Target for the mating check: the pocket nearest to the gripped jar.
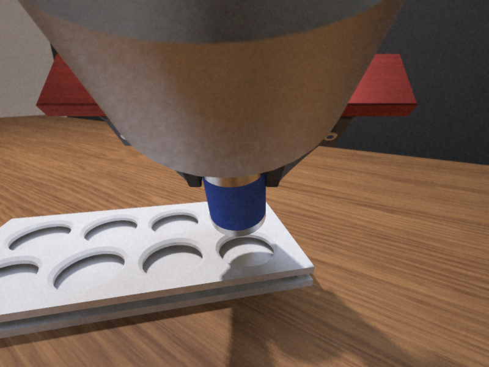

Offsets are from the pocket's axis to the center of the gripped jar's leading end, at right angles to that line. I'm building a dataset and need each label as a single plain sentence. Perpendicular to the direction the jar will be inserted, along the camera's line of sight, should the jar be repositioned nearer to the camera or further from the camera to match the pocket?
It should be repositioned nearer to the camera.
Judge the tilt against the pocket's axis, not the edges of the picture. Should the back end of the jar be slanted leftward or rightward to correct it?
It should be slanted rightward.
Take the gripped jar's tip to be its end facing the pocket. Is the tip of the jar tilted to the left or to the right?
The tip is tilted to the right.
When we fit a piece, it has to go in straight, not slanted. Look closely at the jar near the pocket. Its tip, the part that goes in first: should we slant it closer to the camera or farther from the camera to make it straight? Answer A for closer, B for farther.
A
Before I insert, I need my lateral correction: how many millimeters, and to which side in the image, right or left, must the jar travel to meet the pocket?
5.0 mm, right
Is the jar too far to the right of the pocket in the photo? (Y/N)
N
